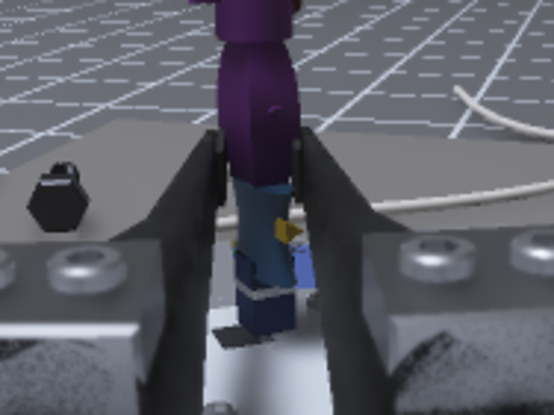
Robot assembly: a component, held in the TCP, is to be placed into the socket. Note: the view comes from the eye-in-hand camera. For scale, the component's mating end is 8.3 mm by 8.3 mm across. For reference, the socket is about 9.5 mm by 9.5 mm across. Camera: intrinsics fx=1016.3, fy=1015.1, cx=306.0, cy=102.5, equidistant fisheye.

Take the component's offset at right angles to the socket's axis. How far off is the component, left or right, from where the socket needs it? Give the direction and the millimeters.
5 mm right

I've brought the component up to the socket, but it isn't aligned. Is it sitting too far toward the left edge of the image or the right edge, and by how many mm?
The right edge, 5 mm

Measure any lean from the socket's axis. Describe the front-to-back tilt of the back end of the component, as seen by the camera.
Leaning away from the camera

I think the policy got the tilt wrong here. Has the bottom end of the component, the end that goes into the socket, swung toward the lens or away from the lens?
toward

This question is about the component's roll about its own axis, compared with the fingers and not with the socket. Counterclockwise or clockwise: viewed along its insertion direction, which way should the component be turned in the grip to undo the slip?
It should be turned clockwise in the grip.

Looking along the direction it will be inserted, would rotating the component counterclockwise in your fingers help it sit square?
No
